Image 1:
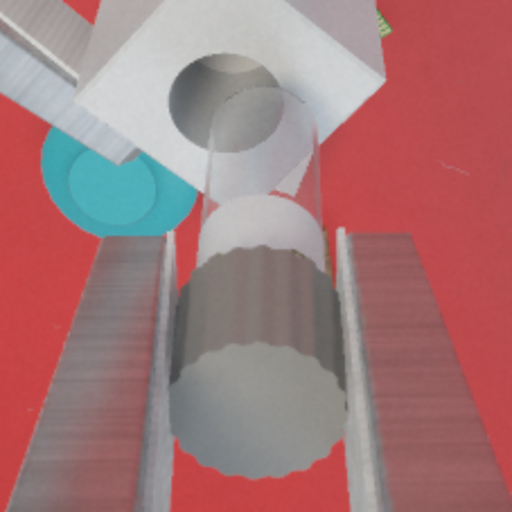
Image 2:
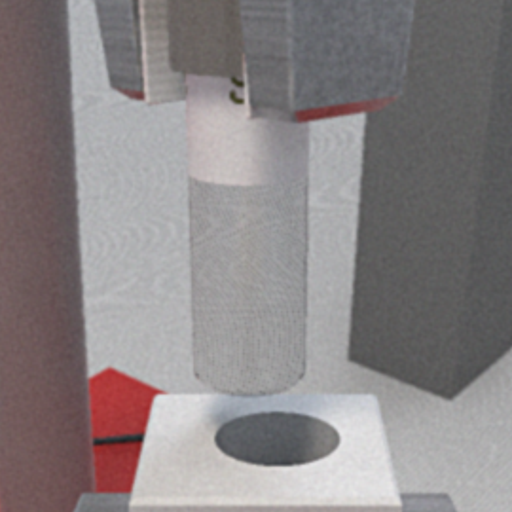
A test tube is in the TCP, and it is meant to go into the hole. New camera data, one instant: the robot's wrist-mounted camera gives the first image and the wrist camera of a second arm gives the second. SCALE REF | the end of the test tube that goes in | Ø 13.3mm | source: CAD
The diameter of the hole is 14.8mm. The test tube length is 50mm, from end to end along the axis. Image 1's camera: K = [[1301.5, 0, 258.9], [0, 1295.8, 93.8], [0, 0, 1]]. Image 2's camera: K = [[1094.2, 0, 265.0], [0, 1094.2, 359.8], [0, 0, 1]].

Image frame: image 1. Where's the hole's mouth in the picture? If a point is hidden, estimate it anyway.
(225, 104)
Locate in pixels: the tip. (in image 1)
(264, 129)
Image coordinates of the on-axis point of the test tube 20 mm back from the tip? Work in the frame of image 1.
(261, 222)
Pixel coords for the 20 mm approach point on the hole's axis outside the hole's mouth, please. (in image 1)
(219, 191)
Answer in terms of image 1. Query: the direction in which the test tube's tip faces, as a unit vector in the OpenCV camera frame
[0.02, -0.49, 0.87]
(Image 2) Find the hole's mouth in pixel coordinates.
(277, 437)
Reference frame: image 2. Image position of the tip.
(249, 376)
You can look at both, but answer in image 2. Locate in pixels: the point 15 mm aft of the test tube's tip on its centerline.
(248, 254)
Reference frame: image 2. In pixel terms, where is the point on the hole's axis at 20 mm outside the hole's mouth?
(278, 274)
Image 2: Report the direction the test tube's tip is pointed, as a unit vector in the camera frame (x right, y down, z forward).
[0.00, 0.93, 0.37]
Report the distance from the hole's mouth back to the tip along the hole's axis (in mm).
6.2
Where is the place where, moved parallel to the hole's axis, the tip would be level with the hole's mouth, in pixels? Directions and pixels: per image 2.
(249, 424)
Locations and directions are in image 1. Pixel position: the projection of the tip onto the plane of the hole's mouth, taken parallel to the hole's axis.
(264, 104)
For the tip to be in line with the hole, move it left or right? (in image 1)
left
